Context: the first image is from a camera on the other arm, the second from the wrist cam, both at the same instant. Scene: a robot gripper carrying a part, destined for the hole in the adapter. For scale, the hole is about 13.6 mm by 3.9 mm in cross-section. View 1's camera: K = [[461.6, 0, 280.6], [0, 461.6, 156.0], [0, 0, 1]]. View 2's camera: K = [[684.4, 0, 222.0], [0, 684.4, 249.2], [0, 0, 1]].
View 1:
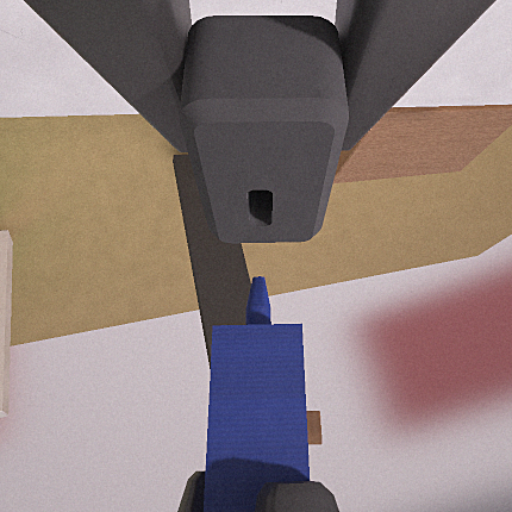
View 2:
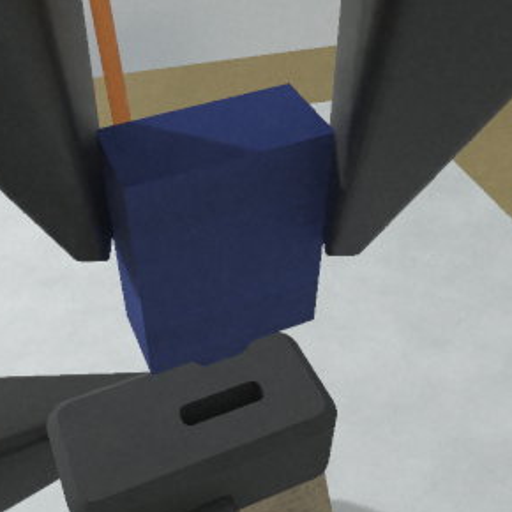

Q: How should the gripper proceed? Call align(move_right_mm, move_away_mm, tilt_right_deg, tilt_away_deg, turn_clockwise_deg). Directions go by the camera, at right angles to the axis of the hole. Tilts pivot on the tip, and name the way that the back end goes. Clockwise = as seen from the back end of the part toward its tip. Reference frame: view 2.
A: align(-0.1, 0.2, 0, 0, 0)
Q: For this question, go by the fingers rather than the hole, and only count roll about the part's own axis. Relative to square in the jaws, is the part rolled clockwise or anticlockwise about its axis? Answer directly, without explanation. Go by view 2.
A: anticlockwise
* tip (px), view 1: [259, 283]
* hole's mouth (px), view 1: [260, 209]
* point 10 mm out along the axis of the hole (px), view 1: [260, 269]
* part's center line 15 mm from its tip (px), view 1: [259, 397]
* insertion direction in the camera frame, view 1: [-0.03, -0.85, 0.53]
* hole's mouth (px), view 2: [222, 402]
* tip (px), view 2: [220, 355]
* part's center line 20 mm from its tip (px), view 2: [217, 254]
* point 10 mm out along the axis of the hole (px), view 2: [220, 363]
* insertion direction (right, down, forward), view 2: [0.02, 0.72, 0.69]
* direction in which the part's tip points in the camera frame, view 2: [0.02, 0.72, 0.69]
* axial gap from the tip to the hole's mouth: 1.21 cm
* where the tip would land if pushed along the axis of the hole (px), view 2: [222, 403]
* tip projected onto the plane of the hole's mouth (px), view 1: [258, 209]
